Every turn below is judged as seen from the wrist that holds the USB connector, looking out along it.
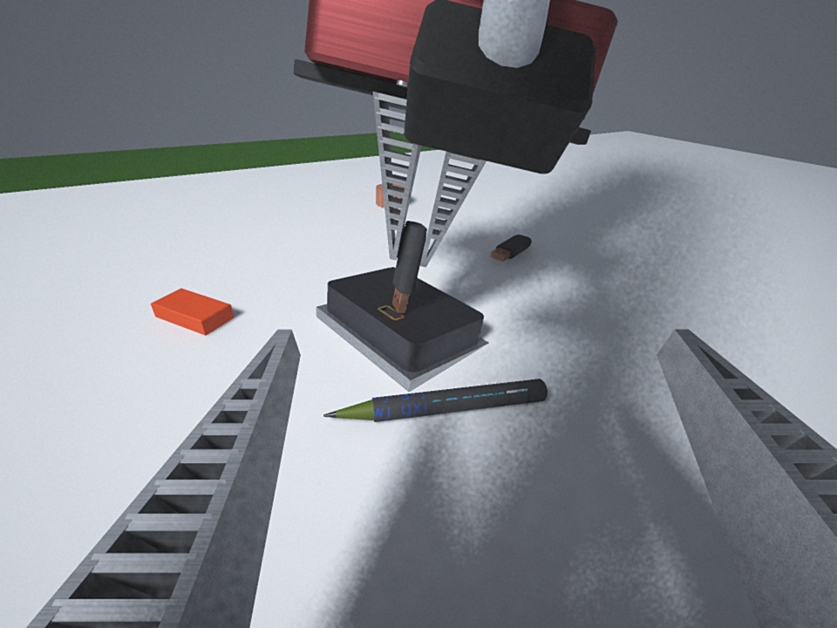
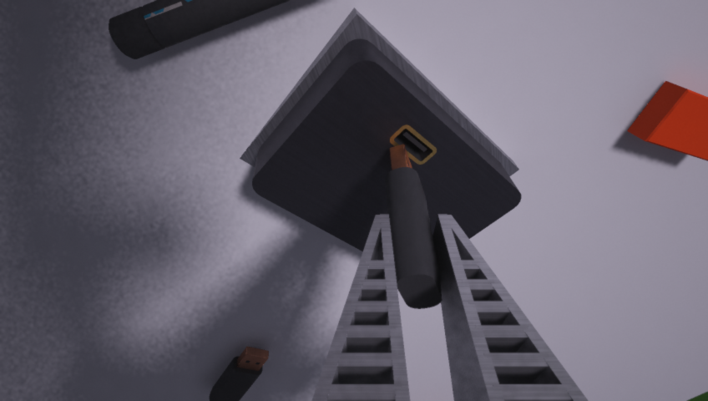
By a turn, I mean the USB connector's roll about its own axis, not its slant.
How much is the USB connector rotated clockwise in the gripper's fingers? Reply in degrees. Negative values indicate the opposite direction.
-20.5
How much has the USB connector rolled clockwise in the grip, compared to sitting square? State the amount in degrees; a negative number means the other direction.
-20.5
